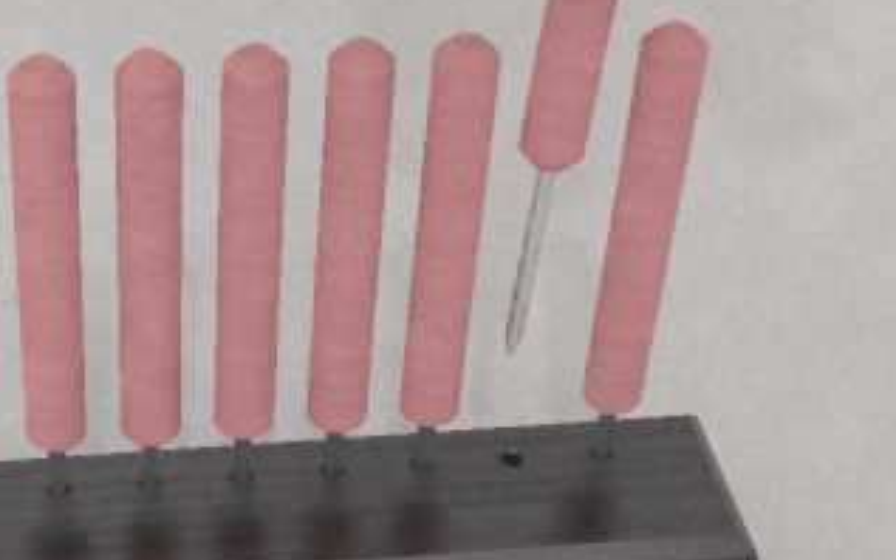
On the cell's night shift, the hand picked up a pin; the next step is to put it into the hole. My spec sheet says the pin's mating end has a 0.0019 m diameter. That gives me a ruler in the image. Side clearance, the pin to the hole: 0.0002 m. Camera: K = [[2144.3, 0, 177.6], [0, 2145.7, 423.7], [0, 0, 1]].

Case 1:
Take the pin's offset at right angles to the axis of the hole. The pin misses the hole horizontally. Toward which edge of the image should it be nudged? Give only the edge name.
right
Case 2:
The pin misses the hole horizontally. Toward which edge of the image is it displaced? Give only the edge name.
left
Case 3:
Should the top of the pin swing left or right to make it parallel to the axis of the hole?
Left
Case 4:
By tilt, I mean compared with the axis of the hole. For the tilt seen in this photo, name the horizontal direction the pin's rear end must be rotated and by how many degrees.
Left, 3°
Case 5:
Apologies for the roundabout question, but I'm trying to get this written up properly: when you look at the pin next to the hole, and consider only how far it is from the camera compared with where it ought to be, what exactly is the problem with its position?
It's too close to the camera
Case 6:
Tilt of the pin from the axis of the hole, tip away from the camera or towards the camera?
Towards
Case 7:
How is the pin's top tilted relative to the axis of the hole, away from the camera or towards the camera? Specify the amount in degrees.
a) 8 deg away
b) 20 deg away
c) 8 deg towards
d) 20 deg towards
a
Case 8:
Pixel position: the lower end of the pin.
(508, 356)
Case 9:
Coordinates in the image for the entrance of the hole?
(512, 458)
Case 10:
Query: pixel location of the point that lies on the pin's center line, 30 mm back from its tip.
(562, 96)
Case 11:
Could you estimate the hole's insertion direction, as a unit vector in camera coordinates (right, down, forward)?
[-0.01, 0.75, 0.66]
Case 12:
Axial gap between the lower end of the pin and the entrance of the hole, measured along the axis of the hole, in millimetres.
18 mm
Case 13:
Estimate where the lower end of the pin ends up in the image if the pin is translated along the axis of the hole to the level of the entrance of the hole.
(491, 481)
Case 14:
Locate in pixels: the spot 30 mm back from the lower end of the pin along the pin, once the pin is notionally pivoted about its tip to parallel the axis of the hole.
(542, 114)
